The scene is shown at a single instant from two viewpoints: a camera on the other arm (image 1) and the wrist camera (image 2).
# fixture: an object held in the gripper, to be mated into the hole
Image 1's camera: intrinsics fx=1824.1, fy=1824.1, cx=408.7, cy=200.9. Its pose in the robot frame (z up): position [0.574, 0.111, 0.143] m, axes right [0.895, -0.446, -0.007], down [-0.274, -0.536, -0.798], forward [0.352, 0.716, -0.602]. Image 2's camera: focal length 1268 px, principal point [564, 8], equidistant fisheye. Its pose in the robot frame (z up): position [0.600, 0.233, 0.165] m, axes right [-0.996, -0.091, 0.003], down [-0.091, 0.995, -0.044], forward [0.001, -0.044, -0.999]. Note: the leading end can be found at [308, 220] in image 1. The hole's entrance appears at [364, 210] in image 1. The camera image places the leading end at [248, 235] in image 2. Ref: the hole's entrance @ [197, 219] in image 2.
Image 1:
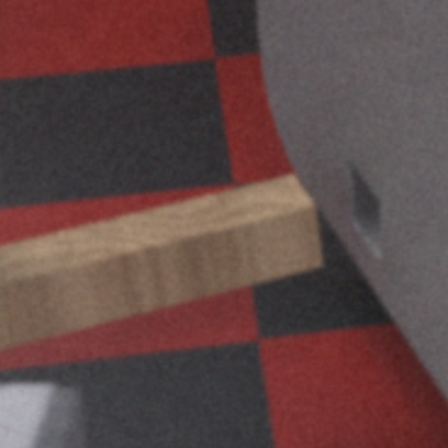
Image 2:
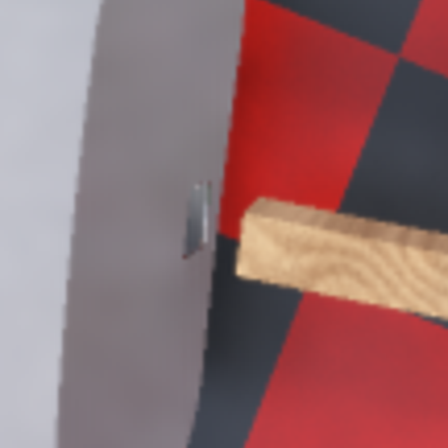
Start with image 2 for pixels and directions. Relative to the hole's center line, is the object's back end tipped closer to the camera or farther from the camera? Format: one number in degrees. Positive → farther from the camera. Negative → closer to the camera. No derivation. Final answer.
1
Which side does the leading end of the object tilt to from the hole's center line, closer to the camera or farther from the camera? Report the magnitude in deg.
1 deg closer
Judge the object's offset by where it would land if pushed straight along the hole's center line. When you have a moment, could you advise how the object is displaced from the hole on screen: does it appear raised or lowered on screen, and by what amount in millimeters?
Lowered, 0.9 mm
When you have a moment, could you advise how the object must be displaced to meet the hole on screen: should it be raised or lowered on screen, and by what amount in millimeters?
Raised, 0.9 mm
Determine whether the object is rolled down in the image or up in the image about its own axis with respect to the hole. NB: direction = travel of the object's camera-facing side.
down
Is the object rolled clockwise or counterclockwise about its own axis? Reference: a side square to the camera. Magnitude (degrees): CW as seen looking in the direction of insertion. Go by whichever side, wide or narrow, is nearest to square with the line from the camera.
Can't tell exactly from this view: probably between 12 deg counterclockwise and 43 deg counterclockwise. I'd look again from closer, or from another side.
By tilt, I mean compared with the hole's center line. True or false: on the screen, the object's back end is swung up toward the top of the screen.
False
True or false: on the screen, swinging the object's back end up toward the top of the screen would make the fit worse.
False
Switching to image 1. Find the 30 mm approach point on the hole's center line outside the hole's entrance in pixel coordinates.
[99, 282]
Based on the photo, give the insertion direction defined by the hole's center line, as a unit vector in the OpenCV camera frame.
[0.91, -0.25, 0.32]
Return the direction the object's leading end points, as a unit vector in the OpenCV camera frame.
[0.93, -0.24, 0.27]
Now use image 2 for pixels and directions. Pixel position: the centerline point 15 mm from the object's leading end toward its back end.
[374, 261]
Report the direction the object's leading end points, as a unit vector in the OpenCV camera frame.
[-0.98, -0.18, -0.01]
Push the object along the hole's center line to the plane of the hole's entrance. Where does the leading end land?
[196, 226]
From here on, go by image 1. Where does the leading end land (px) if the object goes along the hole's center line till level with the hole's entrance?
[361, 205]
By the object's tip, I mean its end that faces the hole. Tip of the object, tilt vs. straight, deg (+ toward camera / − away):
3°
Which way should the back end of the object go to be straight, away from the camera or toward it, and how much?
Toward the camera, 3 degrees.
